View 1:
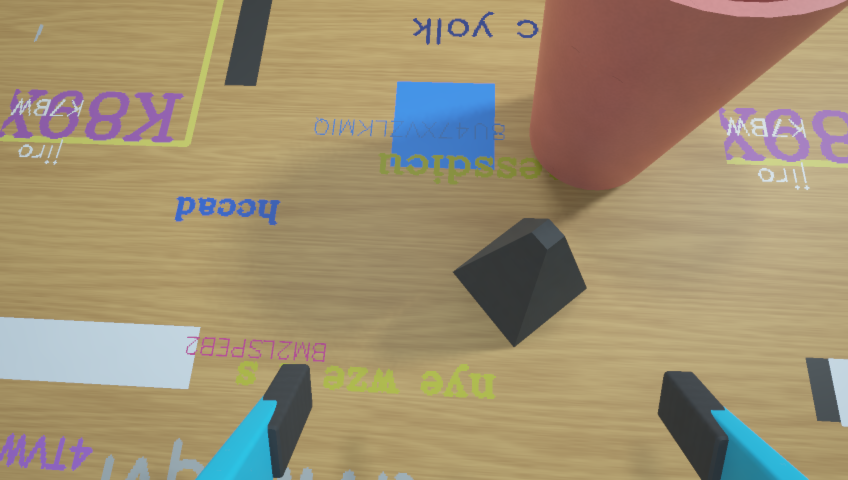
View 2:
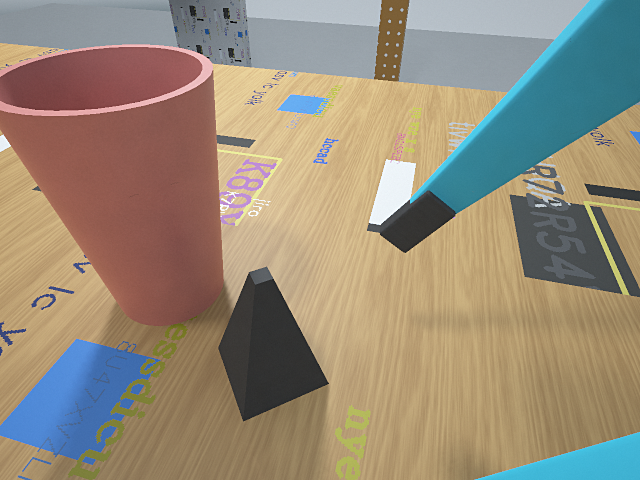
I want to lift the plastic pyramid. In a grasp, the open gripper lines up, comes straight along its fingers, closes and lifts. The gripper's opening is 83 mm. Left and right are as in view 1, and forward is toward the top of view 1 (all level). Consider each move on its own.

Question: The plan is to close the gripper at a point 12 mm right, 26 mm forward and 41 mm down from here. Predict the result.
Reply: It slips out as the fingers close.

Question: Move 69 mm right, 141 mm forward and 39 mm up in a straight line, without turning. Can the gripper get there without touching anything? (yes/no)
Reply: no

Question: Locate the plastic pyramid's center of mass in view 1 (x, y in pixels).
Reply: [526, 269]

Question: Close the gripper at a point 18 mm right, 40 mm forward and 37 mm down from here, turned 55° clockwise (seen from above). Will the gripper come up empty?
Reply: No.

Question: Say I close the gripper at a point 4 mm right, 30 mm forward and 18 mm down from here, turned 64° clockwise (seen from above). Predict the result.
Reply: The fingers miss it, and close on air.

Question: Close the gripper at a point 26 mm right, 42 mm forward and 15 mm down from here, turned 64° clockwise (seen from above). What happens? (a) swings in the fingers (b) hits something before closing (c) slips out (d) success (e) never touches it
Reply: d
